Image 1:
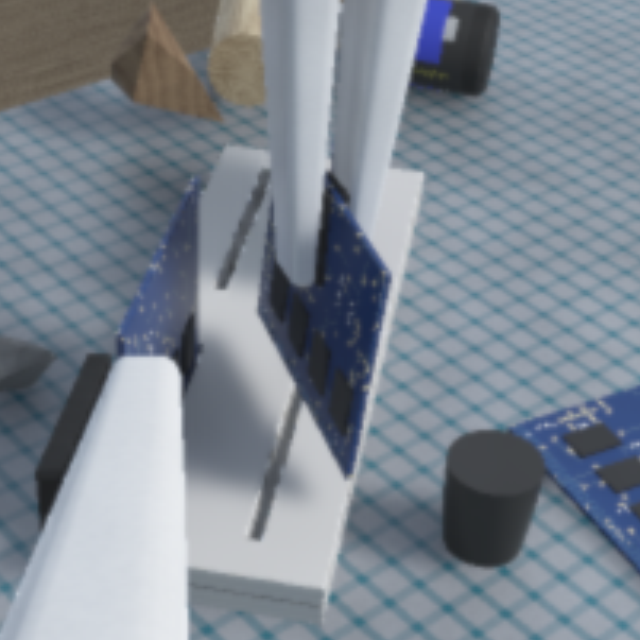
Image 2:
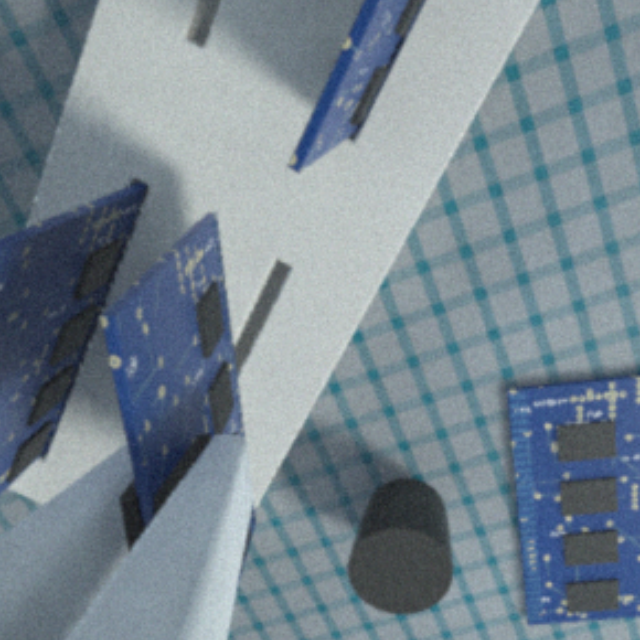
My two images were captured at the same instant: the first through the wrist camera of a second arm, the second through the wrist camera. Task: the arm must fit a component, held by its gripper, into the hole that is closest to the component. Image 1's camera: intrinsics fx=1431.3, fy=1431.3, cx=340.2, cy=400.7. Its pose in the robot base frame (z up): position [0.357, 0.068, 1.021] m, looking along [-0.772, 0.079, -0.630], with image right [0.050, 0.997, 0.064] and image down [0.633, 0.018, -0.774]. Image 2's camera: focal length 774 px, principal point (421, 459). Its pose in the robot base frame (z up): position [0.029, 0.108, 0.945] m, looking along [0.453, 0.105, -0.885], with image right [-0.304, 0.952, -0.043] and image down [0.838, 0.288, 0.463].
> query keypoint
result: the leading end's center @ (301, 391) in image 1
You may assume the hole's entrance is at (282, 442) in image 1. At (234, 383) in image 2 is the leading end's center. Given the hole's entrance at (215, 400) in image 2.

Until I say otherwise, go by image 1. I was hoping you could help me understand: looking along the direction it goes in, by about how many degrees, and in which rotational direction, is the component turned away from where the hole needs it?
30.0° counterclockwise
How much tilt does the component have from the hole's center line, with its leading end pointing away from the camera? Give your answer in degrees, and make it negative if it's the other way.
-0.2
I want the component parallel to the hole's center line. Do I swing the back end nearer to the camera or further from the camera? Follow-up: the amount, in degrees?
Nearer, 0.2°
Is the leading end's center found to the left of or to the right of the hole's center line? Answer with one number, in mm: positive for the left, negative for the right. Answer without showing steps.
-4
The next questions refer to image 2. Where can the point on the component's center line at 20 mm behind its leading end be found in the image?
(212, 431)
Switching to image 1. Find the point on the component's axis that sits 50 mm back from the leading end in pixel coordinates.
(329, 210)
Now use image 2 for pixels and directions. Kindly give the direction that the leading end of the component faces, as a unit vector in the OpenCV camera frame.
[-0.03, -0.48, 0.87]
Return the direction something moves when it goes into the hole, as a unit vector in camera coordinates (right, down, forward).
[0.04, -0.46, 0.89]
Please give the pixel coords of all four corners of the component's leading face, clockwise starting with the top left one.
(208, 218), (217, 218), (255, 518), (248, 518)
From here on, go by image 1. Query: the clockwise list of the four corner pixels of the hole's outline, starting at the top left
(301, 359), (313, 361), (260, 539), (246, 537)
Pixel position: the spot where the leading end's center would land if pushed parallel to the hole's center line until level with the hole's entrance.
(299, 418)
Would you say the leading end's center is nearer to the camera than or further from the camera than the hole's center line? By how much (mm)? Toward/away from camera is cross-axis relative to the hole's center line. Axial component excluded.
Further, 9 mm
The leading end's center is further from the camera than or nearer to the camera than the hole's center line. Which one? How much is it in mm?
Further, 9 mm
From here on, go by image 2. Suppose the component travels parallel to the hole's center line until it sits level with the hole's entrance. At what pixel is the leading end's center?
(245, 367)
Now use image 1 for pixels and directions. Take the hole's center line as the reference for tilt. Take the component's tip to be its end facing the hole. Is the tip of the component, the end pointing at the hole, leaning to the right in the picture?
No
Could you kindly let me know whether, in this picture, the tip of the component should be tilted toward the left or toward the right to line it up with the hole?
The tip should be tilted toward the right.
